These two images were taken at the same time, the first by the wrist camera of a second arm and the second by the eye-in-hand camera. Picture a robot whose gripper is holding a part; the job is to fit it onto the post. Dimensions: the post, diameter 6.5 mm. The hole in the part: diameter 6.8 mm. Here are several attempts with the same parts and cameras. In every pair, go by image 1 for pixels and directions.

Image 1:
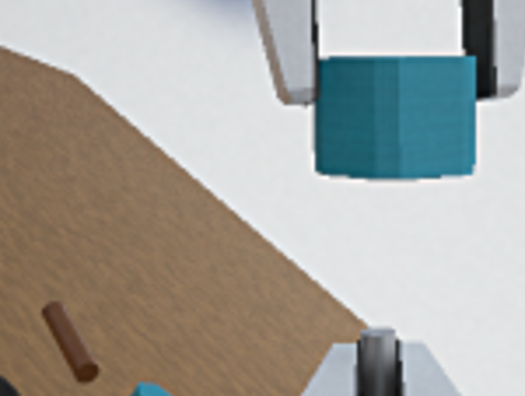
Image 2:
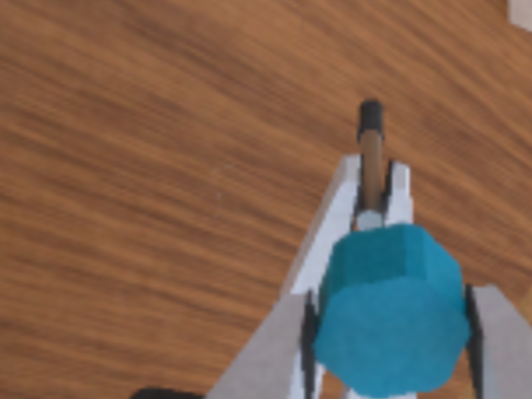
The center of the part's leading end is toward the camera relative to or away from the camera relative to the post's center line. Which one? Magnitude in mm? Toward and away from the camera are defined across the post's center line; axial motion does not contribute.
away, 0.7 mm
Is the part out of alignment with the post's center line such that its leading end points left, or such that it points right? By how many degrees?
left, 1 deg
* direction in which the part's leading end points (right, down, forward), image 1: [0.01, 0.95, 0.30]

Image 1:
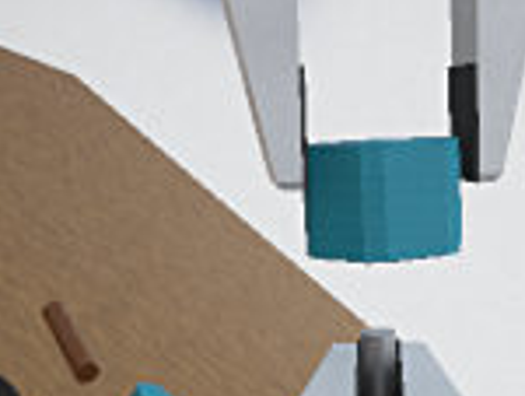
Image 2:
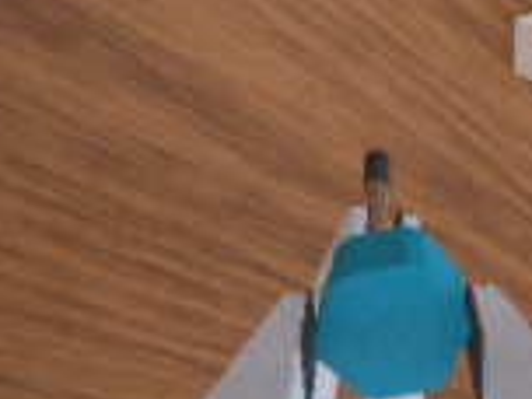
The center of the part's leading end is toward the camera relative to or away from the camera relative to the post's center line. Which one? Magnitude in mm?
away, 4.3 mm
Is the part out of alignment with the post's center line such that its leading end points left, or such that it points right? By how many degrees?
right, 1 deg
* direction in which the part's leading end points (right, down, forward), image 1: [0.04, 0.97, 0.23]

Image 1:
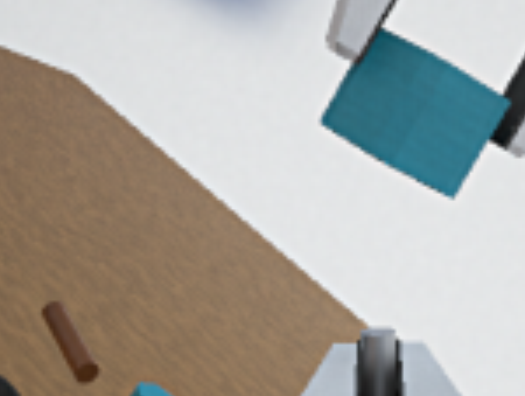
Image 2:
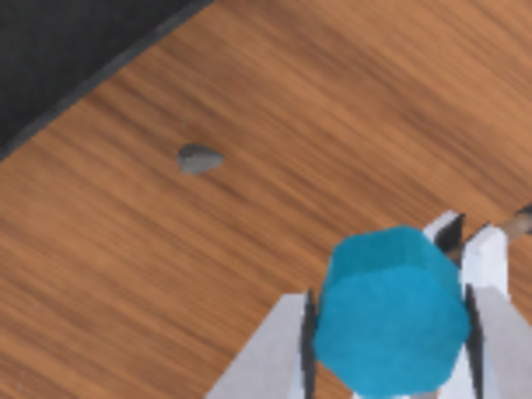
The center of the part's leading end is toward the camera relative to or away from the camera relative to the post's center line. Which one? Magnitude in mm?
away, 5.2 mm
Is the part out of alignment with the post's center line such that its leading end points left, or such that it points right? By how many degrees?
left, 31 deg
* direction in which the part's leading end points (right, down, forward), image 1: [-0.49, 0.84, 0.21]

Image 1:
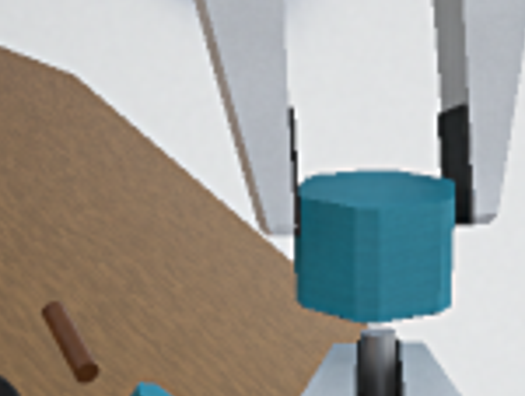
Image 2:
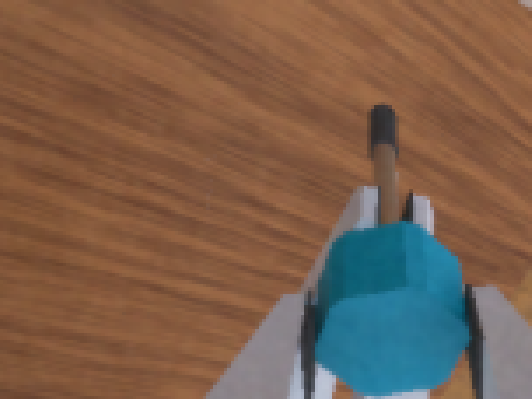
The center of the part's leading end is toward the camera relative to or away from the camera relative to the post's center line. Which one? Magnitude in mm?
away, 1.6 mm
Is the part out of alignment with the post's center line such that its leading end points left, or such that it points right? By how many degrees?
left, 2 deg
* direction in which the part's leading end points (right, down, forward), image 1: [-0.02, 0.93, 0.37]

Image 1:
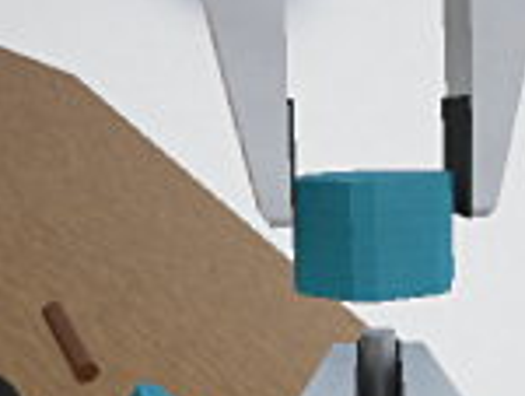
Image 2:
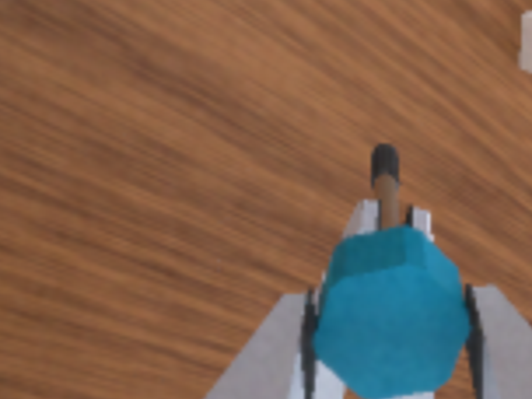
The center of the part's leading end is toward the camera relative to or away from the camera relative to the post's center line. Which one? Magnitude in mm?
0.0 mm
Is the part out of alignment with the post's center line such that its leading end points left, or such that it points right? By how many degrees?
0 deg
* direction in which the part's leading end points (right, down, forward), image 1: [0.02, 0.97, 0.22]

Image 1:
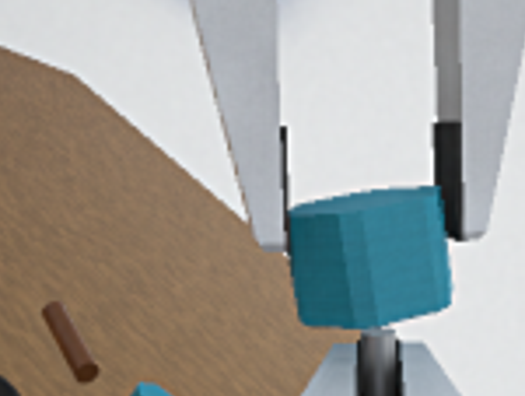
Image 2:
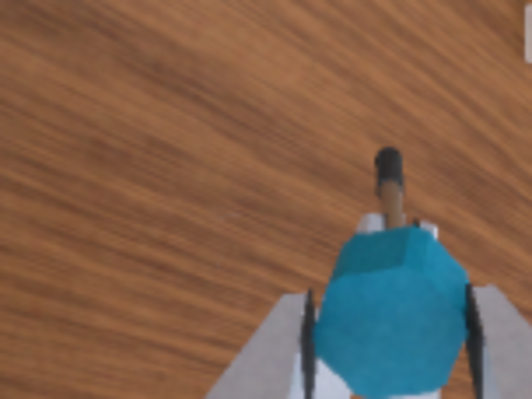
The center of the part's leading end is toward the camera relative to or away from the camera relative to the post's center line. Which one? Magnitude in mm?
away, 2.5 mm
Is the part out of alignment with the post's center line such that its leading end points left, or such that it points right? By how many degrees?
right, 7 deg
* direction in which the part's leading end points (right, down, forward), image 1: [0.14, 0.96, 0.24]
